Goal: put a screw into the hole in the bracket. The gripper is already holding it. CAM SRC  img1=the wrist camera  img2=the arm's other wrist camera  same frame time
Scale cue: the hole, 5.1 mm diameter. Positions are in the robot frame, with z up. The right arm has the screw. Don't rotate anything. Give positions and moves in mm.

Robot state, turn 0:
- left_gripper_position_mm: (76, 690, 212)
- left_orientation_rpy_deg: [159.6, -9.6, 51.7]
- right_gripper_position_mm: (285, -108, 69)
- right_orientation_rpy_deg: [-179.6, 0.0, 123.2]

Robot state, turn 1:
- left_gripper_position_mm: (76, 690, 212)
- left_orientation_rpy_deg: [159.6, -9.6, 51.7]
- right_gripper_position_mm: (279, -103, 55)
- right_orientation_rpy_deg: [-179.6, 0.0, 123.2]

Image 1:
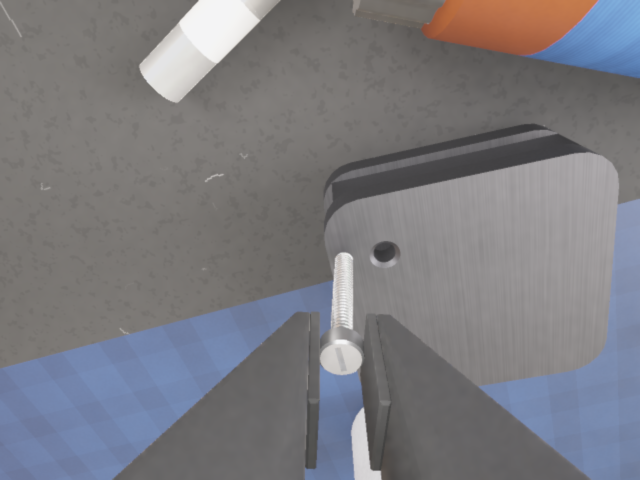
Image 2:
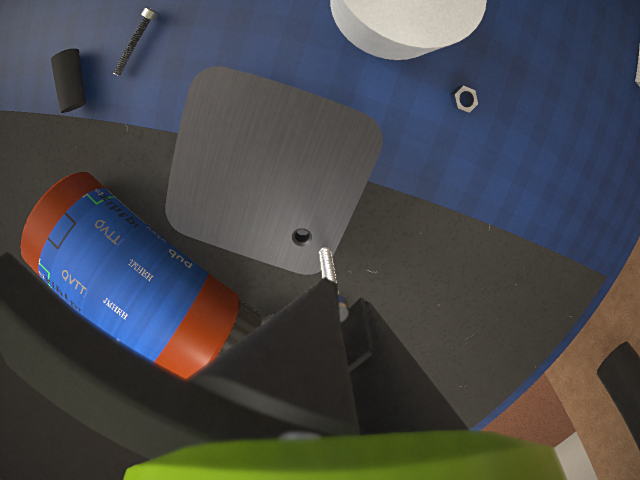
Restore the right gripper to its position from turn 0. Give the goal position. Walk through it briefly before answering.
Now at (279, -103, 55)
Move by (6, -5, 14)
x: 279 + 6 = 285
y: -103 - 5 = -108
z: 55 + 14 = 69
Answer: (285, -108, 69)
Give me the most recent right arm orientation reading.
[-179.6, 0.0, 123.2]
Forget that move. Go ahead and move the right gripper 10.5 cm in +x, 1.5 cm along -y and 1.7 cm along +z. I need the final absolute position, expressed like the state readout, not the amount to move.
(384, -118, 72)
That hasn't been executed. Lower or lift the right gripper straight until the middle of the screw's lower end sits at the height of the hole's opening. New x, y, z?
(279, -103, 54)
